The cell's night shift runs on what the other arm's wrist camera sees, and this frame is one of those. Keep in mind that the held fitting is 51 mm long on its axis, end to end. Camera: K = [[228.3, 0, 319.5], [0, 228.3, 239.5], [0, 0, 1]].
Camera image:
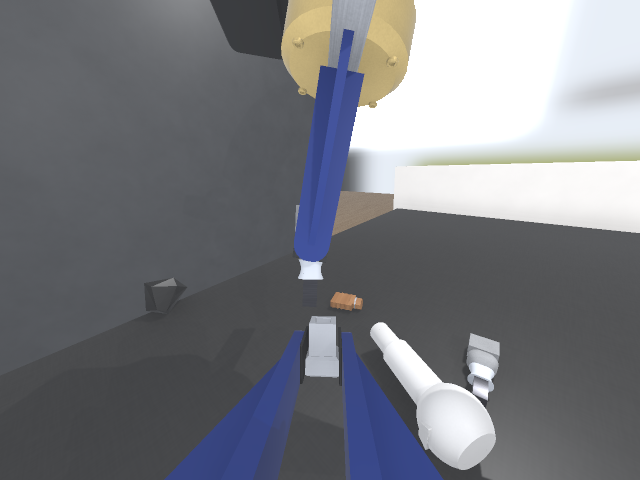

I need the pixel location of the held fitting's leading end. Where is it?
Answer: [309, 305]
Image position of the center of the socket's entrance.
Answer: [323, 319]
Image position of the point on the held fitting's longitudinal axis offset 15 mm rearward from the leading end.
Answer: [310, 276]
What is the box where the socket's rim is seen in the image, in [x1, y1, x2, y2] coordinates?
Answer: [315, 317, 330, 322]
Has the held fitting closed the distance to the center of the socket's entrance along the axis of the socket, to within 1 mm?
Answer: no
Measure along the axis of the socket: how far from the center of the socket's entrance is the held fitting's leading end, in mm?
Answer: 6.2 mm
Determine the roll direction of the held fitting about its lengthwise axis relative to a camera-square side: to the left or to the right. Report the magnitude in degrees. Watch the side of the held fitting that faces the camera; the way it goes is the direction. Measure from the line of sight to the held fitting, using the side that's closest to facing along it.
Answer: Unclear from this view: somewhere between 11.0° left and 24.0° right. A closer look or another angle would help.
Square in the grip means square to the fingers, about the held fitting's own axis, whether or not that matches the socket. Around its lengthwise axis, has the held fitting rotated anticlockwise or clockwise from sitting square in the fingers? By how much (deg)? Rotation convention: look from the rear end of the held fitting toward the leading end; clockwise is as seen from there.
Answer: Unclear from this view: somewhere between 13.0° clockwise and 22.0° anticlockwise. I'd look again from closer, or from another side.
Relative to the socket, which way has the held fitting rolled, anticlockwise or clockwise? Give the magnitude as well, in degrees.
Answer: Can't tell exactly from this view: probably between 10.0° clockwise and 25.0° anticlockwise. A closer look or another angle would help.
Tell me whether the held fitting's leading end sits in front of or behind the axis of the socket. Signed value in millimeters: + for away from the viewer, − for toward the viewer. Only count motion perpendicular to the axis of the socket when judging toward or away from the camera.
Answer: +4.8
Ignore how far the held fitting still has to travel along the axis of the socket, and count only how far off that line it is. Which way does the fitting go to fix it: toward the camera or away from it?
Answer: Toward the camera, 4.8 mm.
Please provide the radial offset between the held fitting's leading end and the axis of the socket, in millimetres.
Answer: 8.5
